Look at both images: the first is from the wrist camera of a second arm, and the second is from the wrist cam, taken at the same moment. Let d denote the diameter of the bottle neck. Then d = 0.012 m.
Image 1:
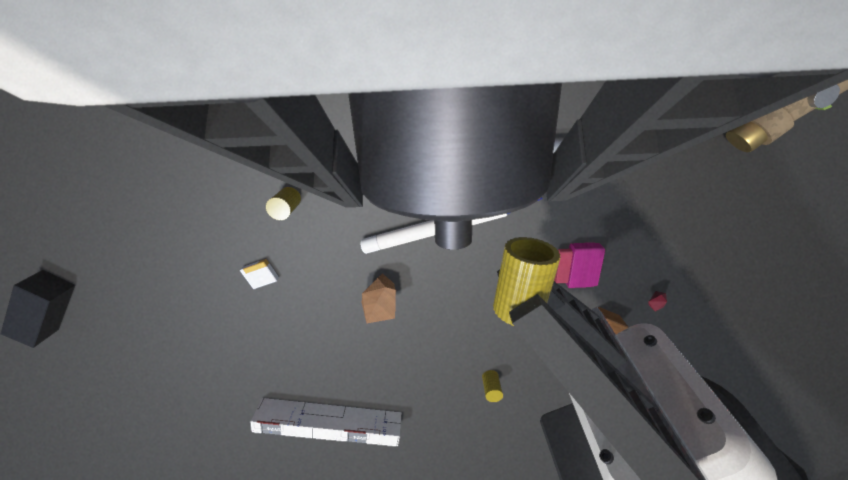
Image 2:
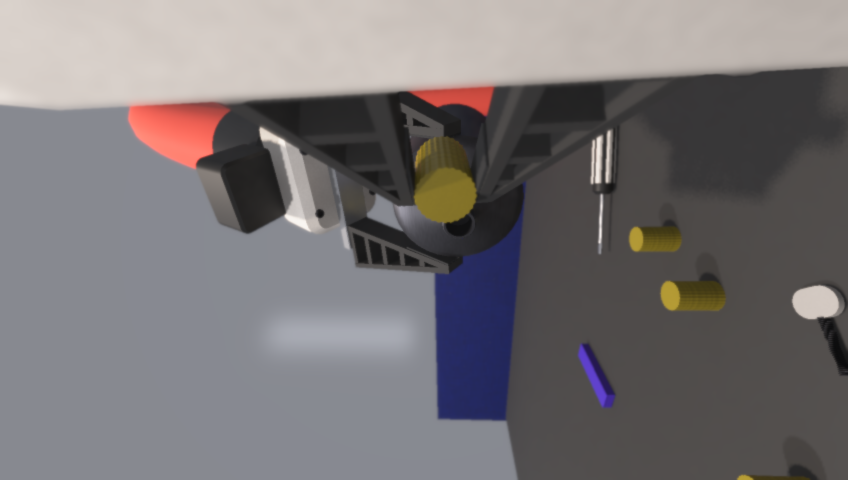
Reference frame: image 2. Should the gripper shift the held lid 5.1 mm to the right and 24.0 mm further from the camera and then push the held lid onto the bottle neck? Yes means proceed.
No. Tilt the held lid's tail end 3° to the left and 6° nearer to the camera, pivoting on its leading end. Then make that move, and guide it straight on.
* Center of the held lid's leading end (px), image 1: (532, 250)
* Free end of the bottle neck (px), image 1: (453, 241)
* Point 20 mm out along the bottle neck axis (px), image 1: (453, 291)
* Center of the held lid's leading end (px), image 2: (441, 161)
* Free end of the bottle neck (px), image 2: (459, 224)
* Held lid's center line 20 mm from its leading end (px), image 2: (444, 189)
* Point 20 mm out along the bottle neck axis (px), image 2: (461, 254)
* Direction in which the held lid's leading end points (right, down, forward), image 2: [0.00, -0.58, 0.82]
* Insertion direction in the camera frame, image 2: [0.05, -0.50, 0.87]
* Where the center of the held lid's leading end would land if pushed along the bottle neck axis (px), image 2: (441, 160)
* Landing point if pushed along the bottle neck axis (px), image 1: (532, 247)
